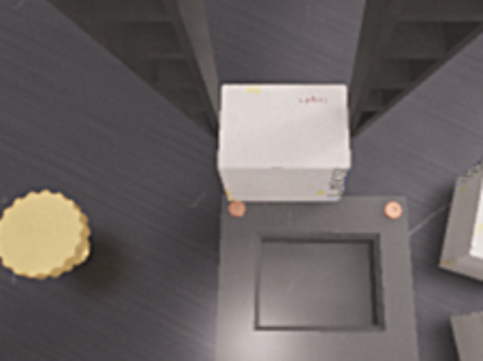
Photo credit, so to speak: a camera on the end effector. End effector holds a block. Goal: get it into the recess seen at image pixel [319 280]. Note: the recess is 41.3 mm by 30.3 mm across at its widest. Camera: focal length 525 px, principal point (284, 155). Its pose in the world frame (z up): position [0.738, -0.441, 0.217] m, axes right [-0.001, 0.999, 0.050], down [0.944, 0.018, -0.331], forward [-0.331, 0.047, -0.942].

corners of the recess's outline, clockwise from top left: (260, 237), (374, 238), (379, 325), (259, 325)
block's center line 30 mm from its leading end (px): (284, 129)
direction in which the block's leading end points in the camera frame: [0.00, 0.38, 0.92]
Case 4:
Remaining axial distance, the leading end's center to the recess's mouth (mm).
Hard to tell when looking along the axis: about 0 to 17 mm. A look from the side would settle it.
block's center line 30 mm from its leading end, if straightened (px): (289, 134)
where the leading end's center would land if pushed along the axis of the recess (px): (283, 167)
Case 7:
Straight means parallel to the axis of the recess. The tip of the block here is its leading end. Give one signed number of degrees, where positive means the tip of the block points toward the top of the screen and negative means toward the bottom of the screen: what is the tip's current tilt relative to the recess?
-3
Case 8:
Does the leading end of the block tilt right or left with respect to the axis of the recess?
right
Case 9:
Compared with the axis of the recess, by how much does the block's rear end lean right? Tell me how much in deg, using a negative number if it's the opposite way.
-3
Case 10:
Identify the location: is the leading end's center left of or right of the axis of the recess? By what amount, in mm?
left, 12.4 mm
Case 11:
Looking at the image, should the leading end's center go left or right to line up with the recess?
right
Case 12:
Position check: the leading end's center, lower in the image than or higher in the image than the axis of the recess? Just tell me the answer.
higher
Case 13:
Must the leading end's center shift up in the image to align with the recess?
no
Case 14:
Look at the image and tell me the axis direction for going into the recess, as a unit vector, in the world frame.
[0.00, 0.00, -1.00]
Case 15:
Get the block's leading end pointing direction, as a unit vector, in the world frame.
[0.05, 0.05, -1.00]
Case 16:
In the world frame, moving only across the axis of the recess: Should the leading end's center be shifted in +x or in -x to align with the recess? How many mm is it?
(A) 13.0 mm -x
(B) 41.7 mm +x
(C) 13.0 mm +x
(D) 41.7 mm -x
B
